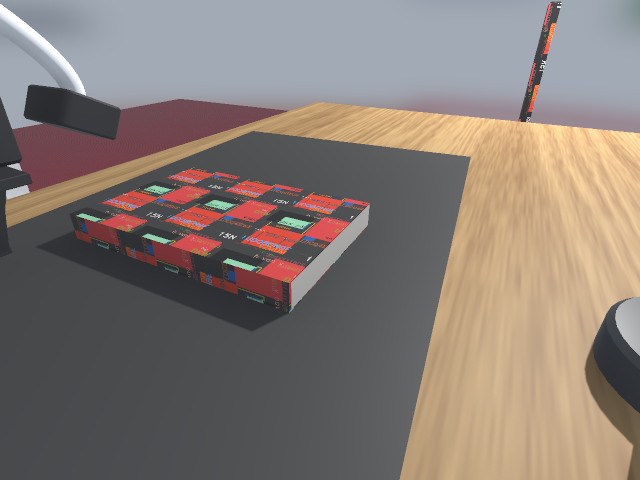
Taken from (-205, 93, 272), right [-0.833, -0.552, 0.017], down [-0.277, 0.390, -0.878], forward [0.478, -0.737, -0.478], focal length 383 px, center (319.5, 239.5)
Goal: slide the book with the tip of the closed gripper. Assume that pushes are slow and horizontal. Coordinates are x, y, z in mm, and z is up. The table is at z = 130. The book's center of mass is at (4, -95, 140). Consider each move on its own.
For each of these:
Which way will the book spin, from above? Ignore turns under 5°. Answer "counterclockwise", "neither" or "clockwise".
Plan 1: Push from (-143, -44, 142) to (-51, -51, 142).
clockwise
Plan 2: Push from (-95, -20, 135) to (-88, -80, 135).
counterclockwise
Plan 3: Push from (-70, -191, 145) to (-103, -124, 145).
clockwise
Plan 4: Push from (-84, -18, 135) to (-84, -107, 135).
counterclockwise
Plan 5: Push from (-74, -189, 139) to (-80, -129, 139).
clockwise
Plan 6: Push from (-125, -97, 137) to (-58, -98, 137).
neither
